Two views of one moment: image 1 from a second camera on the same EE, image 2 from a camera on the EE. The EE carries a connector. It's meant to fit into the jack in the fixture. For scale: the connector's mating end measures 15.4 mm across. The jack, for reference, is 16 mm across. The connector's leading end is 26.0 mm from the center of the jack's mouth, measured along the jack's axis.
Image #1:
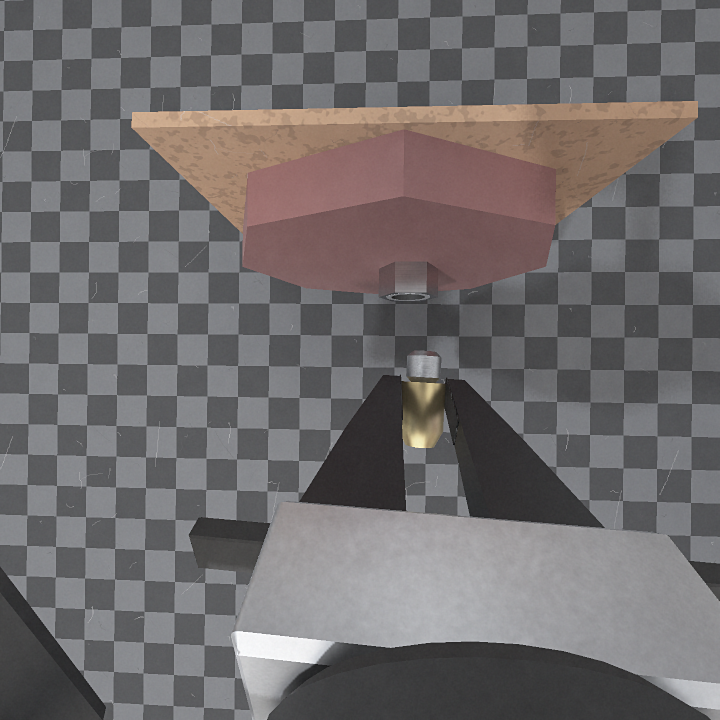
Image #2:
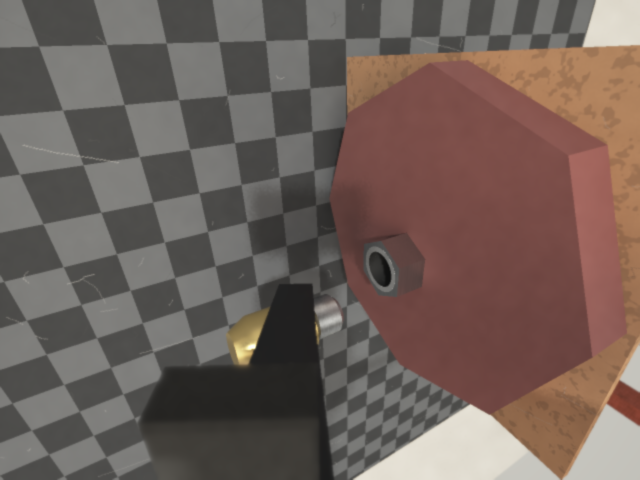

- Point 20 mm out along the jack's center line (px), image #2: (340, 283)
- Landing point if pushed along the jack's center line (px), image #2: (388, 290)
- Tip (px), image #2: (335, 310)
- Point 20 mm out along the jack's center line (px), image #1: (407, 339)

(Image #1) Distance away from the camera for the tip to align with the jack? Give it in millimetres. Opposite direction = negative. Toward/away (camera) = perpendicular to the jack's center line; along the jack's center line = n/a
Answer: +5.4

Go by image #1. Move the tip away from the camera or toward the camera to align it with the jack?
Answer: Away
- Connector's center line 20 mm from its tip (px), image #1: (422, 395)
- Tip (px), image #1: (424, 351)
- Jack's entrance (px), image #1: (408, 297)

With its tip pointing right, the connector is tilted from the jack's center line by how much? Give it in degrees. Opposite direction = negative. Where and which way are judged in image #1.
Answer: +2

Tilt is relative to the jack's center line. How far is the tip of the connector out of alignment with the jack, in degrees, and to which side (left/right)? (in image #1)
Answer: 2 degrees, right
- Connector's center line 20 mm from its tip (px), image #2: (290, 328)

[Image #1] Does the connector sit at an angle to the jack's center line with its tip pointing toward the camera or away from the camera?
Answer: Away

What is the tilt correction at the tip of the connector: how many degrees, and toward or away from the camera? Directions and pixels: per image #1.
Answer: 3° toward the camera
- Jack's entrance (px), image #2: (379, 269)

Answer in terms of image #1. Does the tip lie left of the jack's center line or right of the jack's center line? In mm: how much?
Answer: 7.8 mm right
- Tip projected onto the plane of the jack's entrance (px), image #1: (425, 294)
